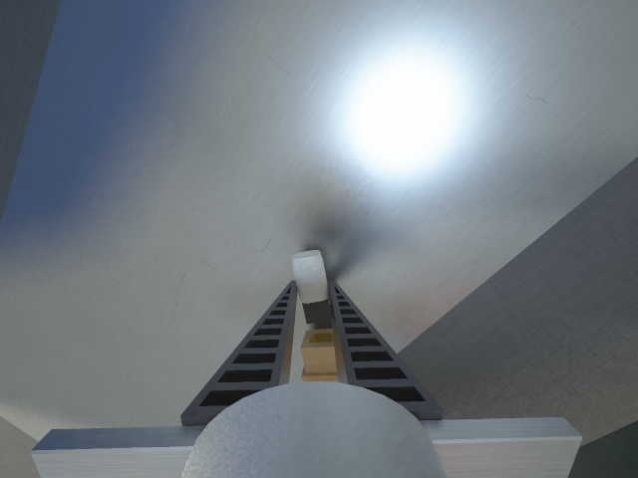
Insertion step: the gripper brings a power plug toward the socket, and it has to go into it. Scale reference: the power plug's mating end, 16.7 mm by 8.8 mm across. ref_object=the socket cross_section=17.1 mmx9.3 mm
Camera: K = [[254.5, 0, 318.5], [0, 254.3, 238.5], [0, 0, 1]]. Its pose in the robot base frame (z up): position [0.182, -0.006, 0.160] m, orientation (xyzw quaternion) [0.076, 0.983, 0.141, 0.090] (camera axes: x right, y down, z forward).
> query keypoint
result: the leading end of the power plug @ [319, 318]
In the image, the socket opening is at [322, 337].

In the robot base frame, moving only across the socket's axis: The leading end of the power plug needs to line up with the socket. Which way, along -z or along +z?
+z
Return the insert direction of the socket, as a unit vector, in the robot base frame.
[0.00, 1.00, 0.00]
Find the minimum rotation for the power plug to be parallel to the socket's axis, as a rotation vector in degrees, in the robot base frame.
[0, 0, 0]
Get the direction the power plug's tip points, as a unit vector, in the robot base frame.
[0.00, 1.00, 0.00]
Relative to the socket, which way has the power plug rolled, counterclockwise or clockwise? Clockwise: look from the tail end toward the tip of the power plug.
Counterclockwise
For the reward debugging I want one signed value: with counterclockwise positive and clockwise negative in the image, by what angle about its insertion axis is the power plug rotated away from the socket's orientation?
11°
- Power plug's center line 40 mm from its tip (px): [307, 263]
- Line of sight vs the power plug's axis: 58 deg
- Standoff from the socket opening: 14.1 mm
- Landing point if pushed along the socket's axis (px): [322, 336]
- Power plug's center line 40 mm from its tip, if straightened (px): [307, 263]
